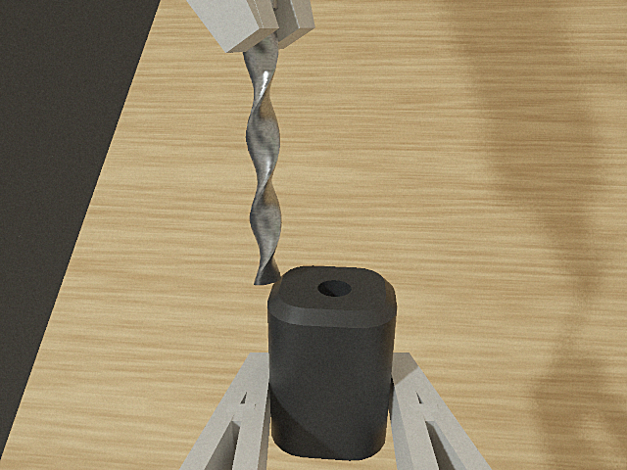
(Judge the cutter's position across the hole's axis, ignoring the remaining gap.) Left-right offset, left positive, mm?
11 mm
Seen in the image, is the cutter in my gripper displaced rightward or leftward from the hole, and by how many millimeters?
Leftward, 11 mm
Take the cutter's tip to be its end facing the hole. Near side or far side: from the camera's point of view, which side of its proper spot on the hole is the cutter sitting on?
Far side
